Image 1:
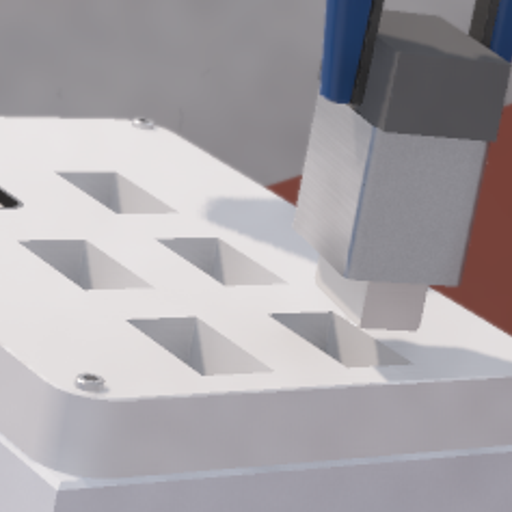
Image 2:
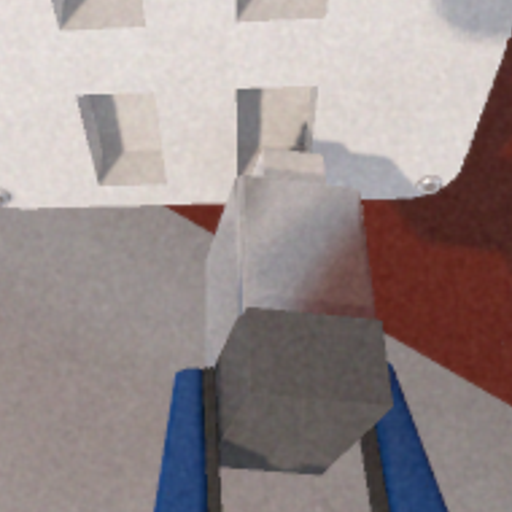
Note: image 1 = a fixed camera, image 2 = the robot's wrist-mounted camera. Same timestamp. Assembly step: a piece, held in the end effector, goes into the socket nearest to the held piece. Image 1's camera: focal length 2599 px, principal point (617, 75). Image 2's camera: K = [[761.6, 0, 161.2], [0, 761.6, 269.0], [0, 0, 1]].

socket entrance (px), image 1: (339, 338)
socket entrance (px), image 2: (274, 137)
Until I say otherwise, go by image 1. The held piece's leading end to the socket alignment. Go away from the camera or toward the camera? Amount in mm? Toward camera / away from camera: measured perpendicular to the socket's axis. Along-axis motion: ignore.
4.3 mm away
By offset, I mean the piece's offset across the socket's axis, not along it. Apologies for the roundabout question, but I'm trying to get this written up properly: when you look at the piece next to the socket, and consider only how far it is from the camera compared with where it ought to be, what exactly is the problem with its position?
It's too close to the camera
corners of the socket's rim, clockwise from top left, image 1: (266, 314), (332, 311), (414, 364), (347, 367)
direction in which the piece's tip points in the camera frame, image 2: [0.04, -0.84, 0.53]
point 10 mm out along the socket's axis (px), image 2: (277, 179)
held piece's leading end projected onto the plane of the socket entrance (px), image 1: (356, 350)
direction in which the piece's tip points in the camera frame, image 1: [-0.21, 0.96, 0.20]
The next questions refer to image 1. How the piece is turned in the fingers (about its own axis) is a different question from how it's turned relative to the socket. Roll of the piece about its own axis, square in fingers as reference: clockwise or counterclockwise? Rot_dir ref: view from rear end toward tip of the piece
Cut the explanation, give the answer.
clockwise
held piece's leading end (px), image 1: (365, 307)
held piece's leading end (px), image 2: (275, 188)
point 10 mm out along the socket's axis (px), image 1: (350, 284)
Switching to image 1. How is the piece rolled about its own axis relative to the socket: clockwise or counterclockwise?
clockwise
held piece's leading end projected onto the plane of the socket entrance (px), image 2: (273, 156)
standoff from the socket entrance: 7.7 mm
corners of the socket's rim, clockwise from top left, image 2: (236, 88), (318, 85), (308, 180), (237, 182)
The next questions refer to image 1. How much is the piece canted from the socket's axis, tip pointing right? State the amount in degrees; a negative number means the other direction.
0
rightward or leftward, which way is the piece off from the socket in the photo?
rightward
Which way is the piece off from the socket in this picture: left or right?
right
